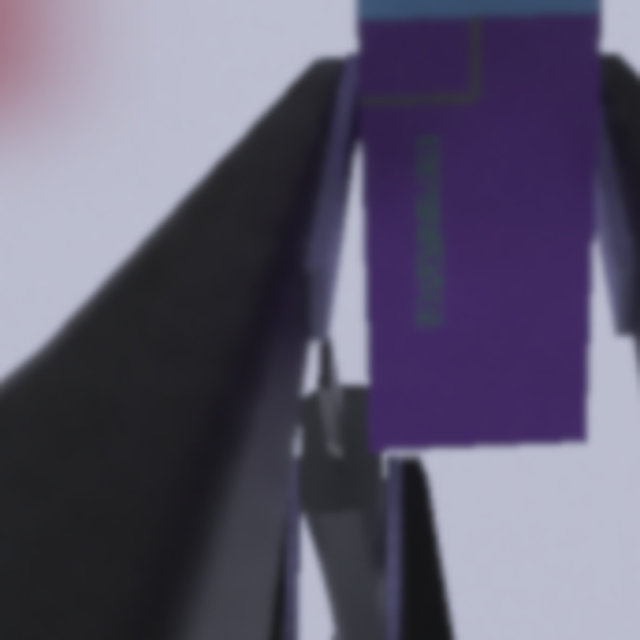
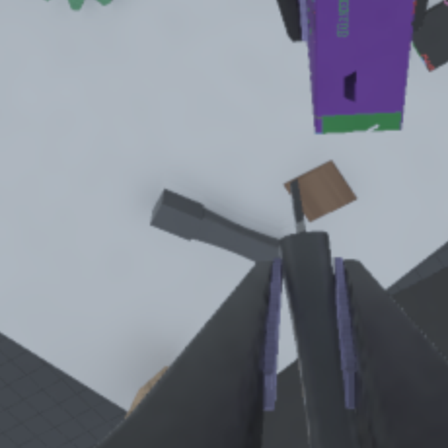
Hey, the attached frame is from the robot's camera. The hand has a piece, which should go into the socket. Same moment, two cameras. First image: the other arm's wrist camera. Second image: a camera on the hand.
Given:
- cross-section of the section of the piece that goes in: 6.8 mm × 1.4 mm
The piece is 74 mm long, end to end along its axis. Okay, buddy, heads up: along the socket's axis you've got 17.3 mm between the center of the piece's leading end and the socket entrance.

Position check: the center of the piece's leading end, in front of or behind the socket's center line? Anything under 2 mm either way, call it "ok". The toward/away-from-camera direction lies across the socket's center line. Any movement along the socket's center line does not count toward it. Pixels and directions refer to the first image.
Behind

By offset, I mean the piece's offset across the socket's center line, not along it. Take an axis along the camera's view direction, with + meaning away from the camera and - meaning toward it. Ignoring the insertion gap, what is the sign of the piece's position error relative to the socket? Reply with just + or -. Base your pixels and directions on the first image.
+

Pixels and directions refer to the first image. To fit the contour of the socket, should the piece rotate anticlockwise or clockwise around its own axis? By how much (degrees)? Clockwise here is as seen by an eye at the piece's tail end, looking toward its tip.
1 degree clockwise

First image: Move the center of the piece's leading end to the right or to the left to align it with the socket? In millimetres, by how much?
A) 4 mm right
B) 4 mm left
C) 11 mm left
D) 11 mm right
D

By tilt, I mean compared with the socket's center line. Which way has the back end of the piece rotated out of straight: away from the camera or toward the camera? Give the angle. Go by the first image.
Away from the camera, 8°

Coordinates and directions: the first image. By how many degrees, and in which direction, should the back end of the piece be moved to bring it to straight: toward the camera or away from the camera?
8°, toward the camera

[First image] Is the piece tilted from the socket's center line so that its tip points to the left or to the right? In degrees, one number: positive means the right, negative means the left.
-5
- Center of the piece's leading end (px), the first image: (324, 364)
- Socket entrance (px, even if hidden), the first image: (439, 265)
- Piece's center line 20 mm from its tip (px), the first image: (347, 492)
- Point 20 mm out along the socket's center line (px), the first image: (441, 434)
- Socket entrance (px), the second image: (349, 87)
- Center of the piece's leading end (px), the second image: (294, 188)
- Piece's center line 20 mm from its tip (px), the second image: (310, 294)
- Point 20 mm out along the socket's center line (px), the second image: (360, 172)
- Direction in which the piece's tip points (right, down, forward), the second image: [-0.15, -0.82, 0.56]
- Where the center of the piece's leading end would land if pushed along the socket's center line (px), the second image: (289, 115)
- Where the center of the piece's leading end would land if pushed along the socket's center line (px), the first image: (317, 220)

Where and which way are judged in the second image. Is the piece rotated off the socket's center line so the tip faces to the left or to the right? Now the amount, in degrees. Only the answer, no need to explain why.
4 degrees left

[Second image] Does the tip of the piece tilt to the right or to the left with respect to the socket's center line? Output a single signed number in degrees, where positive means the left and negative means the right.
4
